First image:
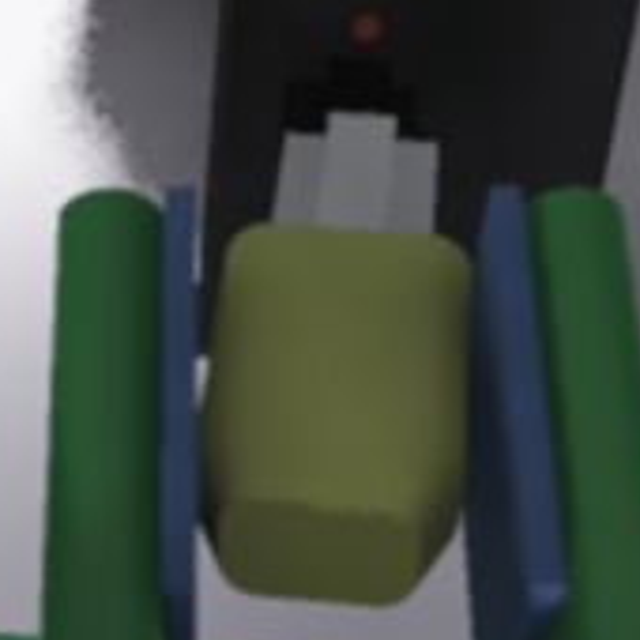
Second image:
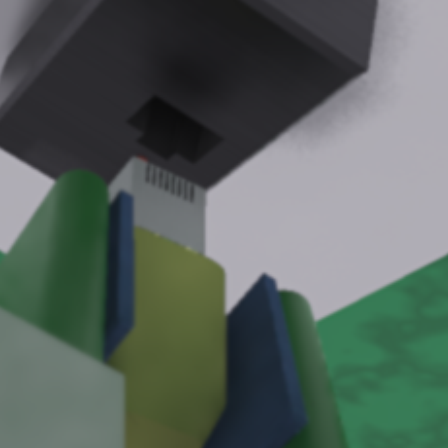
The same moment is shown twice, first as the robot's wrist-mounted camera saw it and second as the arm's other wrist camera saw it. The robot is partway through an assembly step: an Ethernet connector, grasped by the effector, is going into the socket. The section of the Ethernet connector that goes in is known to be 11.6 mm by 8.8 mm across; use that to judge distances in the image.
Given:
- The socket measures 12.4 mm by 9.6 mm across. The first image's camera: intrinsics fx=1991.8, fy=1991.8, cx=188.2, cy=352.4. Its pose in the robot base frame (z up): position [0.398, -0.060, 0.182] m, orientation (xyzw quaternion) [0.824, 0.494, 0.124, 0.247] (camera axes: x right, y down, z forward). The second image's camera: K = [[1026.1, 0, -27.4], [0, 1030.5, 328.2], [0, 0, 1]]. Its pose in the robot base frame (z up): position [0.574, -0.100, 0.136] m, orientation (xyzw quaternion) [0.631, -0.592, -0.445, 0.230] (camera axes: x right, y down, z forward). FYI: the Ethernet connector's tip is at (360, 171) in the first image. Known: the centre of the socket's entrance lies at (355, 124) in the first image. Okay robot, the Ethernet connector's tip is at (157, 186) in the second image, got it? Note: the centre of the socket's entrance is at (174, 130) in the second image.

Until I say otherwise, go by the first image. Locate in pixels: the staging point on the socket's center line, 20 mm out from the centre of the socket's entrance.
(363, 240)
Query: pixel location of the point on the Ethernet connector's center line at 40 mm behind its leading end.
(320, 537)
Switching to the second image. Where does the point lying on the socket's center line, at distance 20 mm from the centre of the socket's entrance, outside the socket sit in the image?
(146, 238)
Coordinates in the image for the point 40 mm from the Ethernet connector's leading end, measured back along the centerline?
(142, 430)
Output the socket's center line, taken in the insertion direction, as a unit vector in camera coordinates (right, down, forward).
[0.29, -0.82, 0.50]
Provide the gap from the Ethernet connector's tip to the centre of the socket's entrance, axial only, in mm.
10.3 mm
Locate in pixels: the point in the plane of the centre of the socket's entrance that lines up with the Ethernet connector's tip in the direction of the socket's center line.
(171, 133)
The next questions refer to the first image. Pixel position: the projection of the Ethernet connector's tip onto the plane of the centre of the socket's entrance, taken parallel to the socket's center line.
(356, 115)
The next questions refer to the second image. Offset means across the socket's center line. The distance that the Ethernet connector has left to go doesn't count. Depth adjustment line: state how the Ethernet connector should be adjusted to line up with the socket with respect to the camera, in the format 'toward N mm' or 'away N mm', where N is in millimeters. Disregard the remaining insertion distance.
toward 0.7 mm
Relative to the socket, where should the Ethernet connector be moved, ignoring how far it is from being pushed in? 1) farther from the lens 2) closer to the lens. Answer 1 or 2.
2
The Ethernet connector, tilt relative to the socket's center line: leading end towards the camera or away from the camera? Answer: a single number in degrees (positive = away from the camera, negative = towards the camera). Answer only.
6.1
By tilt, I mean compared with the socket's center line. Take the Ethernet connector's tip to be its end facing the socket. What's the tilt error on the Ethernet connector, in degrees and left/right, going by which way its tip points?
8.0° left
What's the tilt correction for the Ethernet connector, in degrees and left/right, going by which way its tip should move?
8.0° right
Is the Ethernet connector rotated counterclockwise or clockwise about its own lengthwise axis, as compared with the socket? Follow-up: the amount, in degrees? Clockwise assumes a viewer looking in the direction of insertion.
counterclockwise, 3.6°
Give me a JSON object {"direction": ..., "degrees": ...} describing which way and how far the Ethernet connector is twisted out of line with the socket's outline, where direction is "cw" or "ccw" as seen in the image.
{"direction": "ccw", "degrees": 3.6}
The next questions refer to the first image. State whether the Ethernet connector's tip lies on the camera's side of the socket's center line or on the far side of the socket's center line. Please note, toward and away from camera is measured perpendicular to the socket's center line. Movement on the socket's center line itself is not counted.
camera's side
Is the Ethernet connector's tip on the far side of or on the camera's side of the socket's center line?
camera's side
